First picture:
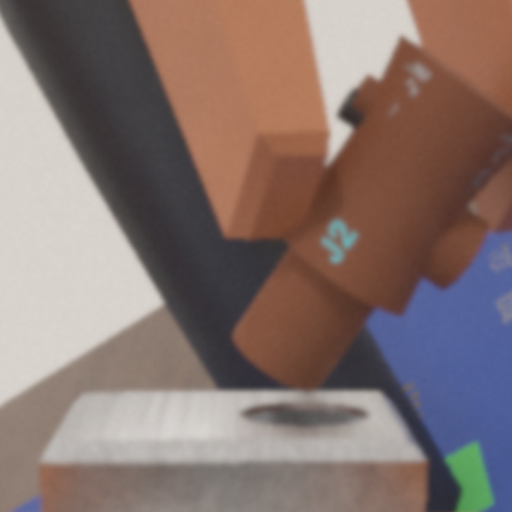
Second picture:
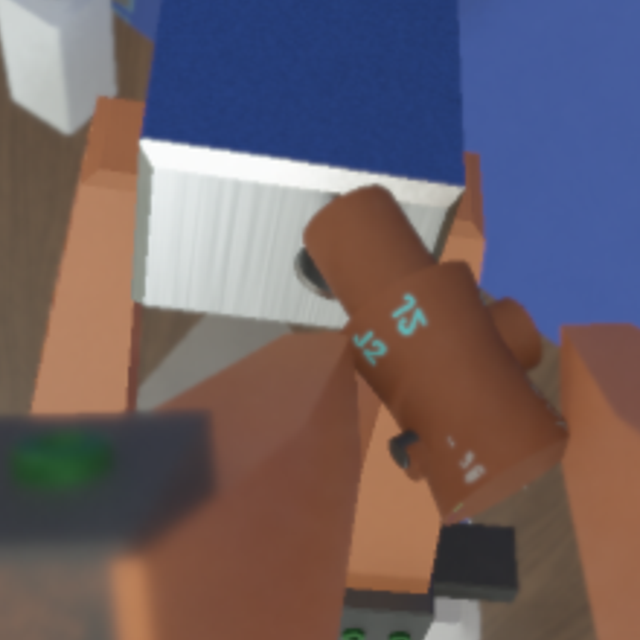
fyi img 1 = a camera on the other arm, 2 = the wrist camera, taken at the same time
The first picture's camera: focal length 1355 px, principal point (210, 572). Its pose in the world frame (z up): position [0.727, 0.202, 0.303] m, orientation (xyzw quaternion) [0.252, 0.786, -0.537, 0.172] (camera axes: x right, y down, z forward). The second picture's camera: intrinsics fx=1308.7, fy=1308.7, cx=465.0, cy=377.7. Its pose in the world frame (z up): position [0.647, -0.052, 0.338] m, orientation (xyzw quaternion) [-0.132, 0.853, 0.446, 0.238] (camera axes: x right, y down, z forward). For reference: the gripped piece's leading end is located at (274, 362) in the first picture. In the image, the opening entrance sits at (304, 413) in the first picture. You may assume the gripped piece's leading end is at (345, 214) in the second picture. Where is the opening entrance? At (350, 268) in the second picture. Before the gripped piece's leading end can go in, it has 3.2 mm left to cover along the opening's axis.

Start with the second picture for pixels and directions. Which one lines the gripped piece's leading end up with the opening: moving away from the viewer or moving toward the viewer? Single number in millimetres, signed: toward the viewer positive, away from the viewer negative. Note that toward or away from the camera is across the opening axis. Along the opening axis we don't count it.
-13.2
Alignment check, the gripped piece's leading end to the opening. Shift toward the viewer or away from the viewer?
Away
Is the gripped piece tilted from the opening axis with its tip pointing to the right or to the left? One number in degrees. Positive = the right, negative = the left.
-31
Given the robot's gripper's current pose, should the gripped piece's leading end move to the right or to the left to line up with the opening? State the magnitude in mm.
0.7 mm right
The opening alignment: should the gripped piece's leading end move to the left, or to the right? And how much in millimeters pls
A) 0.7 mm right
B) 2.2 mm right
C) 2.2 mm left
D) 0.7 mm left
A
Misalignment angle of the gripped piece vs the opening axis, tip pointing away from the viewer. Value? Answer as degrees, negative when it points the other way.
-16
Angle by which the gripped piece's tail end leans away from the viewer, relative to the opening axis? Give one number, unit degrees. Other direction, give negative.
+16
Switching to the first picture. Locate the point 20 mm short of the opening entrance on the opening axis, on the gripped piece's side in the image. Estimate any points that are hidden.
(307, 211)
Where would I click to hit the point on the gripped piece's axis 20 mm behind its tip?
(381, 209)
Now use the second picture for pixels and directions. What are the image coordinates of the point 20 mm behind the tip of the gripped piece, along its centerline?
(438, 363)
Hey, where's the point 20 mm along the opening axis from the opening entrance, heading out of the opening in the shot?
(346, 407)
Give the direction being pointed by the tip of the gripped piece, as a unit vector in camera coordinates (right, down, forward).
[-0.52, -0.82, 0.23]
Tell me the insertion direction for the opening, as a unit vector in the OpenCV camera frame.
[-0.03, -0.82, 0.57]
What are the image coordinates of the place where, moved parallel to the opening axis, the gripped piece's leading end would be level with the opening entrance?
(345, 192)
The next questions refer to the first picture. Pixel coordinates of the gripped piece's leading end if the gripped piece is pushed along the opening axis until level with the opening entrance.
(274, 391)
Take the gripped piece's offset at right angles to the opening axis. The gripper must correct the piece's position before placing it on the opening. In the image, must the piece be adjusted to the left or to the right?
To the right
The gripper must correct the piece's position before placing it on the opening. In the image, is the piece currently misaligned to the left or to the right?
To the left
